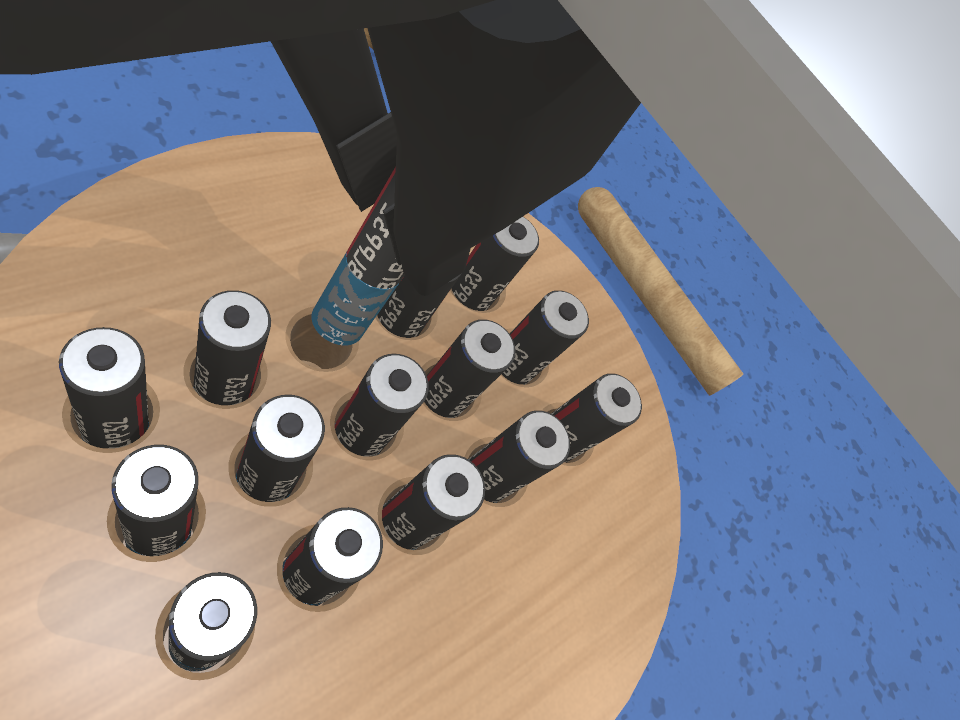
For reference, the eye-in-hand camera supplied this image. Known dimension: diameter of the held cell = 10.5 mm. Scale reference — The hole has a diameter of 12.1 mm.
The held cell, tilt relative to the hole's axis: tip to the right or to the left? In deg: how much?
5° left
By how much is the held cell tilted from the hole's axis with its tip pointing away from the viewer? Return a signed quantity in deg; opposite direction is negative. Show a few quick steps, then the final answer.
If it were straight, the held cell would be seen about 30° from end-on
It's seen about 43° from end-on
Its rear end leans 43 - 30 = 13° away from the viewer, so its tip points toward the viewer
So: -13
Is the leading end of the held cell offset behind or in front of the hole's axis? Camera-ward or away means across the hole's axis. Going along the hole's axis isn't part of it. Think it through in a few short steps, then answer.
Tip at (337,323), hole at (322,338)
Gap along the axis ≈ 3.4 mm
Pushed straight in, it lands at (333,331)
Its miss has a component of 10.3 px away from the viewer
Scale that way ≈ 4.51 px/mm
Offset = 10.3 / 4.51 = 2.3 mm
So: behind
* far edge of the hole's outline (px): (333,313)
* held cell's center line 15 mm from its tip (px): (368,274)
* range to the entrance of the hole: 13.3 cm
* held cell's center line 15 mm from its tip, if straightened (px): (355,284)
